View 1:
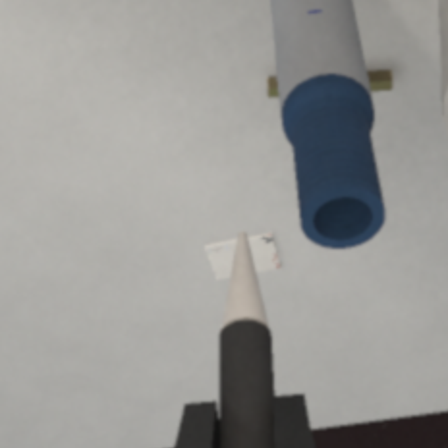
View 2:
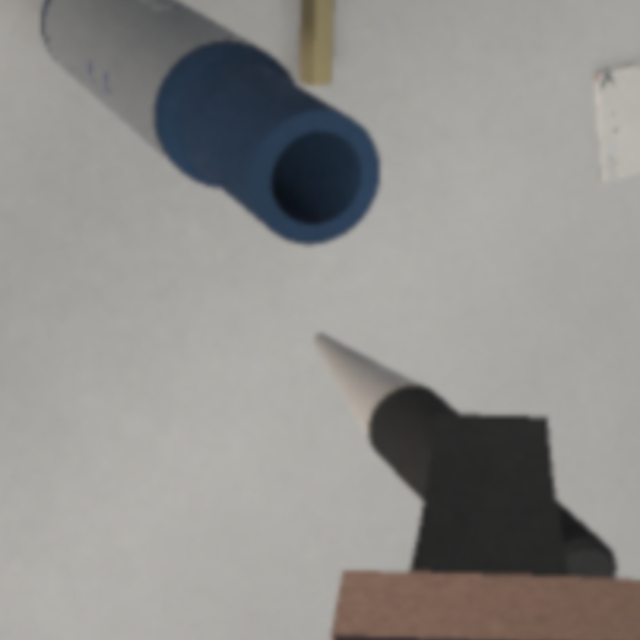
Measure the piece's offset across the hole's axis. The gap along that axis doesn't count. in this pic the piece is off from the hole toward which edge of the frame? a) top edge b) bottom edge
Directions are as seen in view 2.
b
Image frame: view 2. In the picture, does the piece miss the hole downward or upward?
It misses downward in the picture.
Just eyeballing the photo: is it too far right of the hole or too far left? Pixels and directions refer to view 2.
It's too far left.
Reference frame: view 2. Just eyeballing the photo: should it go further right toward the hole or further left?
It should go further right.
